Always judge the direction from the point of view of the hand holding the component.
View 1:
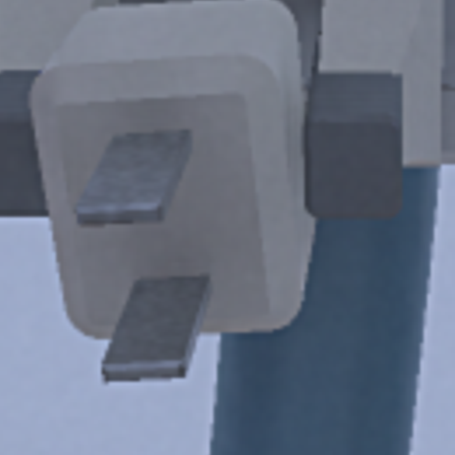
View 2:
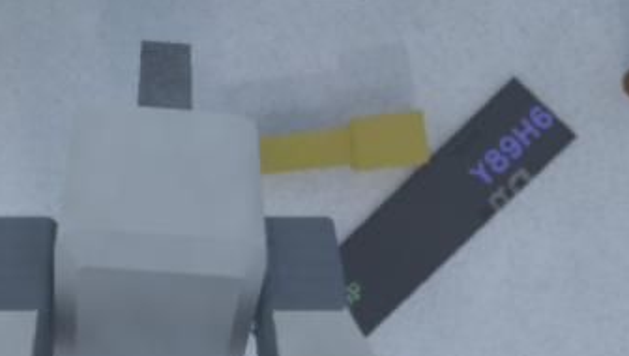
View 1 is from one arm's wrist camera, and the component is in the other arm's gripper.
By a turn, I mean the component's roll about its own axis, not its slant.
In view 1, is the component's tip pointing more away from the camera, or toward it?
toward
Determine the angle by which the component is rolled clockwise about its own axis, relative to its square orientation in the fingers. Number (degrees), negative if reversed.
5
